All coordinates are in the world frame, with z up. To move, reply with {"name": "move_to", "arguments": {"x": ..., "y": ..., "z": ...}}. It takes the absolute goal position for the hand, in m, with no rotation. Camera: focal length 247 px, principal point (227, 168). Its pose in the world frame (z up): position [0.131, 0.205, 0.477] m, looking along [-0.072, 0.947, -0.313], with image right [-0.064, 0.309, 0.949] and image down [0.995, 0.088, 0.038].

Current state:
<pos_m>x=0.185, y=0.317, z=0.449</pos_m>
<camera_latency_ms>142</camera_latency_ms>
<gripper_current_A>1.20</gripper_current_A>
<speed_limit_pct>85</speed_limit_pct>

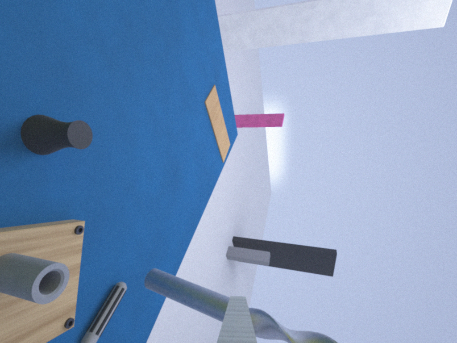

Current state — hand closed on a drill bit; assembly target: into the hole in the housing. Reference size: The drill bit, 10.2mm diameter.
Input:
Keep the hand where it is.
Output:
{"name": "move_to", "arguments": {"x": 0.185, "y": 0.317, "z": 0.449}}
